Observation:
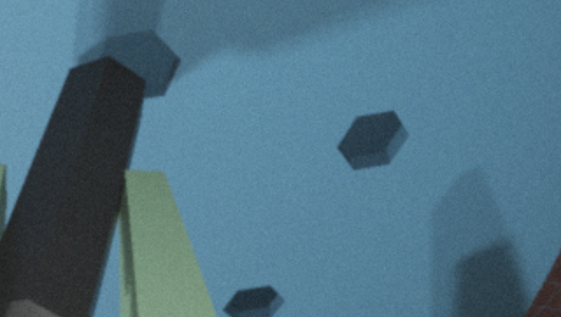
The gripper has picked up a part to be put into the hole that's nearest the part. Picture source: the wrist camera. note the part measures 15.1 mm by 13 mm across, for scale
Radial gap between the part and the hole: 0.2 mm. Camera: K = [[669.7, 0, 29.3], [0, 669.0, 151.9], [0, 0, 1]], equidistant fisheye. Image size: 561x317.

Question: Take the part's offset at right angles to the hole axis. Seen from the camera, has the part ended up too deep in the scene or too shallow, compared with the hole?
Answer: Too deep

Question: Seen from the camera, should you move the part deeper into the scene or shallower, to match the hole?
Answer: Shallower

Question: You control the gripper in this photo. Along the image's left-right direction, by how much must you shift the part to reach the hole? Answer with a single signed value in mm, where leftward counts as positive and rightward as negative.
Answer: -5.5 mm

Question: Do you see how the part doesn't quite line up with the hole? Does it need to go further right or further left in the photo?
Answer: It needs to go further right.

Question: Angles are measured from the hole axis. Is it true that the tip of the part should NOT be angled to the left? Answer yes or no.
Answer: no

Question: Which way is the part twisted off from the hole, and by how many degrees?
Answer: Counterclockwise, 14.5°
